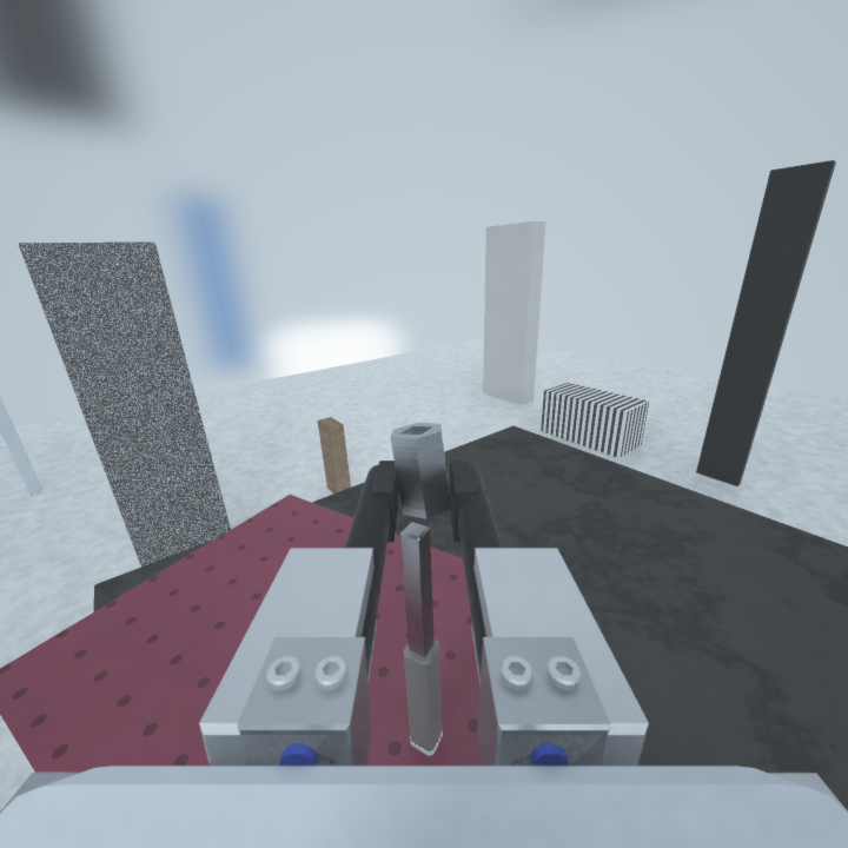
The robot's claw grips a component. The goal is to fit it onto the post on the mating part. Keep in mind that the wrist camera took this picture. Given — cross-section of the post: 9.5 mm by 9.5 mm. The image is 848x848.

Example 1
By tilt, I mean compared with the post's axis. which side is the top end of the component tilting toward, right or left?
left
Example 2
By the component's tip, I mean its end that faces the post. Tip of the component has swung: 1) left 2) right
2
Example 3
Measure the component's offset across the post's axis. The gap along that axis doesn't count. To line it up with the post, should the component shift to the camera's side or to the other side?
the camera's side
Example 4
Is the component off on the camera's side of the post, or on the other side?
the other side
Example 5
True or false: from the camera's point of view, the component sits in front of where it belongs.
False
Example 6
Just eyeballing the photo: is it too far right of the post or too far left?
It's too far right.
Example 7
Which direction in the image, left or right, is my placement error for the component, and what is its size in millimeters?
Right, 6 mm
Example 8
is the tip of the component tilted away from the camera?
no
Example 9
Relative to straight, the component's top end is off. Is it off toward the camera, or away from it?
away
